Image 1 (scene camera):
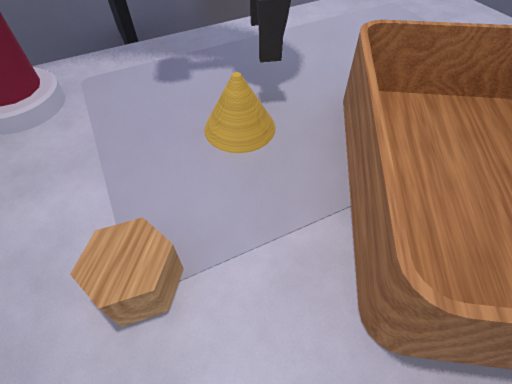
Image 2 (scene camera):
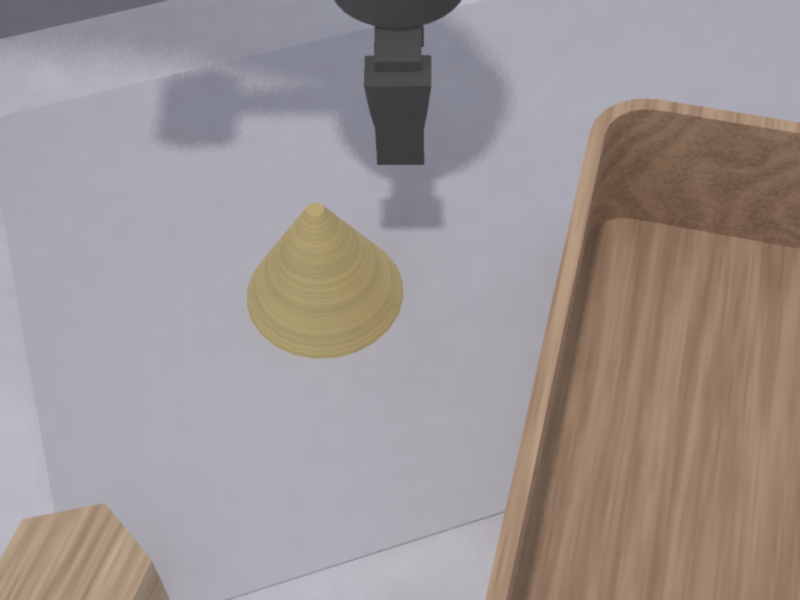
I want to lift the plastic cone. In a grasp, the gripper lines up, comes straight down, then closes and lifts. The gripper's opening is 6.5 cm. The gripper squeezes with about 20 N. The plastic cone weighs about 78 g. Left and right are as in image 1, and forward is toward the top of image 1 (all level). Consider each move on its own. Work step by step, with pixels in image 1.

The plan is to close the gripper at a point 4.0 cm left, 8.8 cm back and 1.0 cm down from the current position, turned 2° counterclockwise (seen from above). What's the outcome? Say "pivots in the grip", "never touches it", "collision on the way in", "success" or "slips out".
Open fingertips: (217, 80) and (224, 125)
Their height above the table: 3.8 cm
Way in: clear.
The fingers overlap it by 1.7 cm from their tips.
They meet a corner or a slope.
That's too steep for friction to hold.
Answer: slips out

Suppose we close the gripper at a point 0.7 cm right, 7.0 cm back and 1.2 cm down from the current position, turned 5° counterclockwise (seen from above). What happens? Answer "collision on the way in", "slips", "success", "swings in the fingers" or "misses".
Open fingertips: (265, 71) and (282, 112)
Their height above the table: 3.7 cm
Way in: clear.
Between the pads: nothing. They close 0.8 cm to the side of it.
Answer: misses
